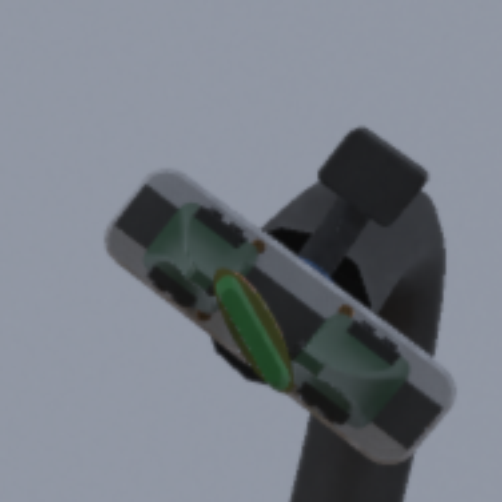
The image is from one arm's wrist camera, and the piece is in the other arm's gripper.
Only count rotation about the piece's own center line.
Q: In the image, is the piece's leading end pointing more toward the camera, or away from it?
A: Toward
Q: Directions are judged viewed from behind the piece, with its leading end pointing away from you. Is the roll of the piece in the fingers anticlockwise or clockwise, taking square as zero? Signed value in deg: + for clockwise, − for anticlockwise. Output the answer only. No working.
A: -24
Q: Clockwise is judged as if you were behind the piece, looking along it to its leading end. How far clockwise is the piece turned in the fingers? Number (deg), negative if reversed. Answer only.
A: -24
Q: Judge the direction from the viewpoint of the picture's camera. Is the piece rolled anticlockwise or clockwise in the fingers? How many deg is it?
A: Clockwise, 24°
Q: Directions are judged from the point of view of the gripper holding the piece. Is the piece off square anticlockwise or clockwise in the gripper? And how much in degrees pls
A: Anticlockwise, 24°
